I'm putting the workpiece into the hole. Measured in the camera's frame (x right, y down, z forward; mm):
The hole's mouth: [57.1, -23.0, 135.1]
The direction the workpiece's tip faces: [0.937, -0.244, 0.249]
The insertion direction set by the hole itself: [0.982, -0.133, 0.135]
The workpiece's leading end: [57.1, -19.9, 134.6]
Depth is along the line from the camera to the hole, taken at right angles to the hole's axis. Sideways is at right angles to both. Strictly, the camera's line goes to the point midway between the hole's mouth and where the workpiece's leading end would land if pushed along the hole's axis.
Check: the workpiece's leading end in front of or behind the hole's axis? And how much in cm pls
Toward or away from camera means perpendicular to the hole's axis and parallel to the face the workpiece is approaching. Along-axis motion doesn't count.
0.1 cm in front
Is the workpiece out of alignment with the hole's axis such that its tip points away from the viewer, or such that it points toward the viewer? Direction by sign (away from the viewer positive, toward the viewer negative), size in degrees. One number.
7
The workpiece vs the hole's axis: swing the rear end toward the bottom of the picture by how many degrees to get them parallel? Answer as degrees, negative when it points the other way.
-6
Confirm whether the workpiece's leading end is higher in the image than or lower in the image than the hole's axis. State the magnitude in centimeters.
0.3 cm lower
